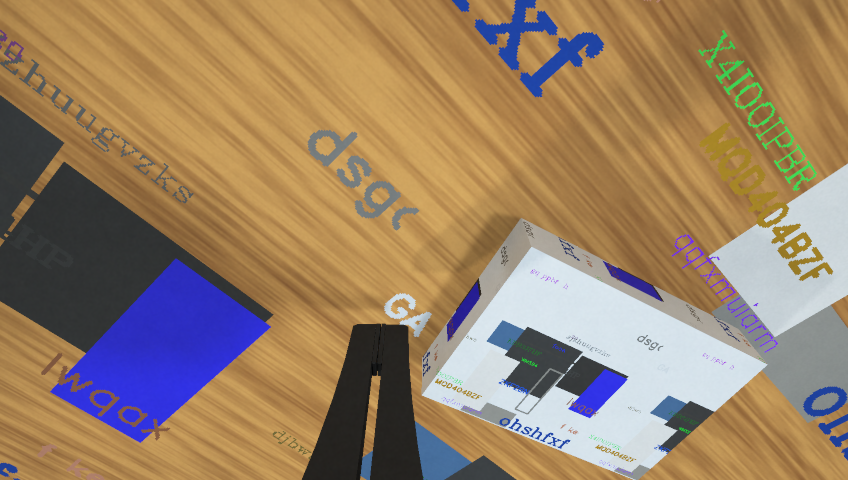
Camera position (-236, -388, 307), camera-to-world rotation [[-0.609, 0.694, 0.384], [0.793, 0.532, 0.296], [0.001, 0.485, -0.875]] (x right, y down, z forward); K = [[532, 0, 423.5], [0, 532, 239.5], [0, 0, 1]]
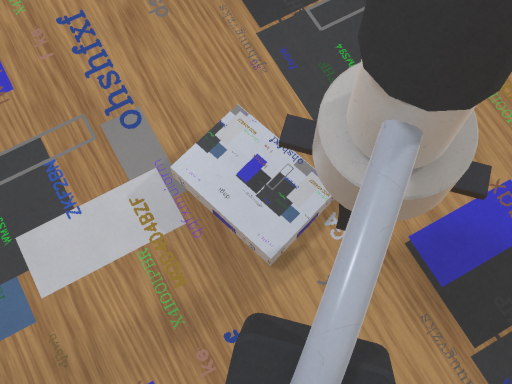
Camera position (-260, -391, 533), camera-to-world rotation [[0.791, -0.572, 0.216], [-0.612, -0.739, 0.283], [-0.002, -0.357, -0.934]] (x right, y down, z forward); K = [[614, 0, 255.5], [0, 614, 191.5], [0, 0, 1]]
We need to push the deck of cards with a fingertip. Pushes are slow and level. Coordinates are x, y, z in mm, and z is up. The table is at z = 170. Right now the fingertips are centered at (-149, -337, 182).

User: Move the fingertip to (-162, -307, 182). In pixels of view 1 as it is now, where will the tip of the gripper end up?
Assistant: (488, 350)

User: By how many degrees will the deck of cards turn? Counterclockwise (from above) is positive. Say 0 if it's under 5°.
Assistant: 0

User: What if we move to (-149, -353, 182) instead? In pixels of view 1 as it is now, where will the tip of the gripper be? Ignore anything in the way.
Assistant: (338, 303)

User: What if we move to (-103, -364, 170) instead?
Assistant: (238, 356)

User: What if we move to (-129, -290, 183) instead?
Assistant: (460, 436)
